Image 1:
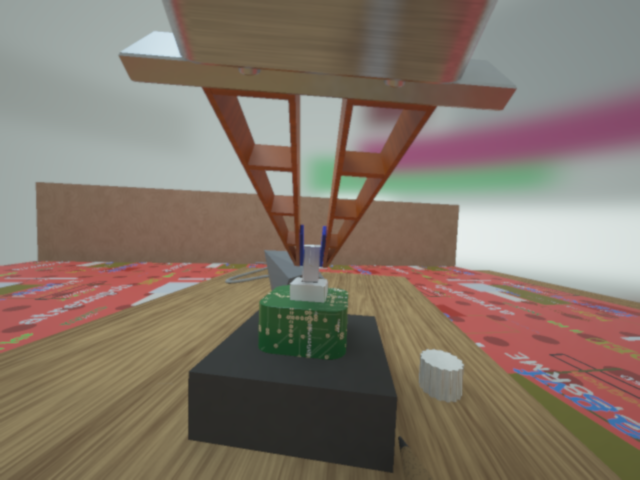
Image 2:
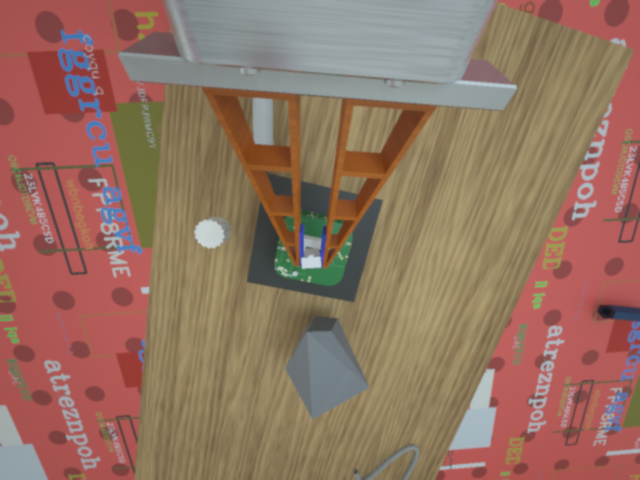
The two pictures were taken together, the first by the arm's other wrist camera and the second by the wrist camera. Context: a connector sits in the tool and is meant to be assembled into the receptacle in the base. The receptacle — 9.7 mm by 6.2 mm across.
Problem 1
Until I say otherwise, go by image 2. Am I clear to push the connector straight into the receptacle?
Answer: Not yet. Twist the connector 16° clockwise, as seen from its back end. Then push it straight in.
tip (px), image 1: (310, 280)
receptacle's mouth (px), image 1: (309, 281)
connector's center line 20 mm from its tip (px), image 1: (312, 246)
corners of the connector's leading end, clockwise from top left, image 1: (302, 279), (317, 279), (318, 282), (302, 281)
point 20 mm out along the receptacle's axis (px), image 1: (310, 247)
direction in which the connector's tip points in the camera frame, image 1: [-0.06, 1.00, 0.07]
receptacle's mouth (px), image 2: (312, 252)
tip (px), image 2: (311, 252)
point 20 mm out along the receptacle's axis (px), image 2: (312, 262)
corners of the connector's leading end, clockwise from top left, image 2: (304, 248), (318, 247), (319, 256), (305, 256)
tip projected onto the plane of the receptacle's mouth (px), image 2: (311, 252)
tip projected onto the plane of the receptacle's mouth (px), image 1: (310, 281)

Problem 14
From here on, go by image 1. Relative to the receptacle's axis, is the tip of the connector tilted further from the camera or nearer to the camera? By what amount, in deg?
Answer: further, 1°

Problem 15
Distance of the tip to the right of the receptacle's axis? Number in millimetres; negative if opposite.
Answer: 0.2
